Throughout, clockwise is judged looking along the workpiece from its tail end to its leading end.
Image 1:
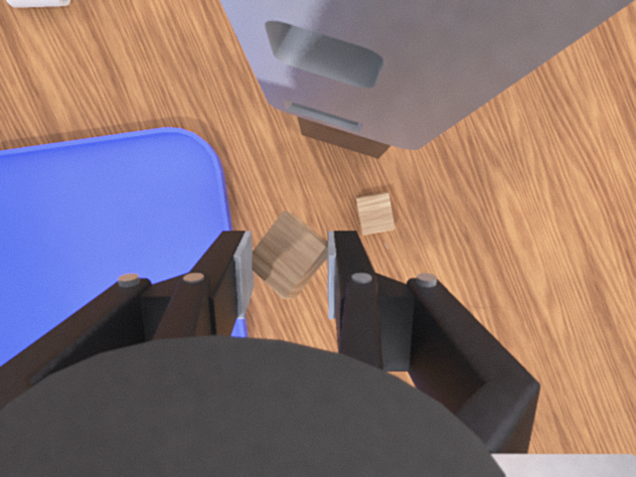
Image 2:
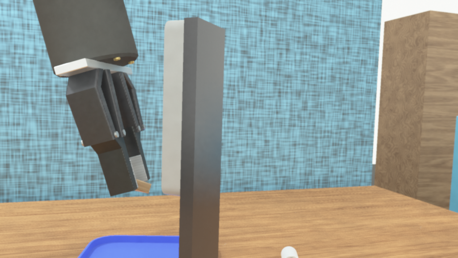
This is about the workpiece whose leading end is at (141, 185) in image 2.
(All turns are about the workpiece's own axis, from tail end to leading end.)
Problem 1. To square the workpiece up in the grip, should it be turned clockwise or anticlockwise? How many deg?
26° clockwise
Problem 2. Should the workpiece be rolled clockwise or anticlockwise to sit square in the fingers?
Clockwise
